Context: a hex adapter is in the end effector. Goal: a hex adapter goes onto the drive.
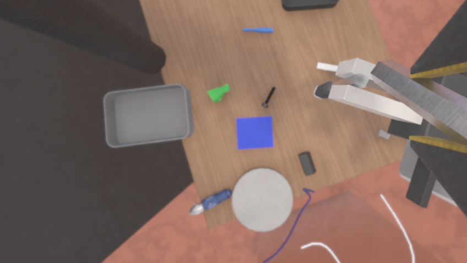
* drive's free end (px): [362, 80]
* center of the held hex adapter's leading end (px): [382, 70]
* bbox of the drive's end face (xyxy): [354, 72, 369, 87]
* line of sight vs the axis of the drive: 24 deg
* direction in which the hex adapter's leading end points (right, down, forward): [-0.17, -0.52, 0.84]
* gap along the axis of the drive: 14.1 mm
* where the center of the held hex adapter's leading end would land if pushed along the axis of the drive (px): [368, 75]
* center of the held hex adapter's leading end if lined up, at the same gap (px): [374, 76]
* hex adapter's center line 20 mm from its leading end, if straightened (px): [409, 62]
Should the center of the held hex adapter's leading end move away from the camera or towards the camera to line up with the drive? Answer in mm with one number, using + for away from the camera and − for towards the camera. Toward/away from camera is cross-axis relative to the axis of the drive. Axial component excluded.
-4.2
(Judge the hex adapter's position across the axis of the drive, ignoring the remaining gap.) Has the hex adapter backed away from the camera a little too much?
Yes
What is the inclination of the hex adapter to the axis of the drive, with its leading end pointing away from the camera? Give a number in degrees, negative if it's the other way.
-1
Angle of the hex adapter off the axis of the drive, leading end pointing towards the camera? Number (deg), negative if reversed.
1
